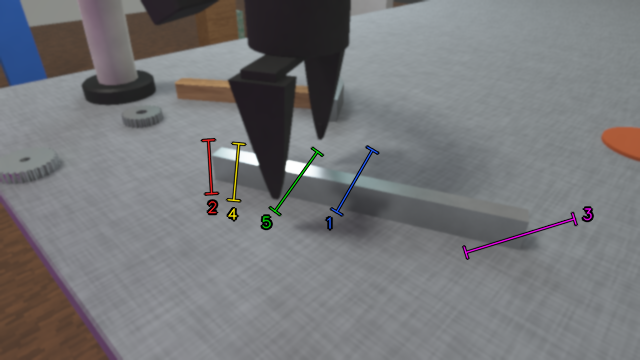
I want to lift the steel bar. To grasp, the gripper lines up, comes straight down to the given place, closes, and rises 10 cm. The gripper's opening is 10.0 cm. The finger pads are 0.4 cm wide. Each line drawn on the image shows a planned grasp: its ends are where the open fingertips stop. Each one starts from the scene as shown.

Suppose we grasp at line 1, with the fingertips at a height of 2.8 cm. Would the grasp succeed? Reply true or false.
false

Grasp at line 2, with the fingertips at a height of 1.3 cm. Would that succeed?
No.
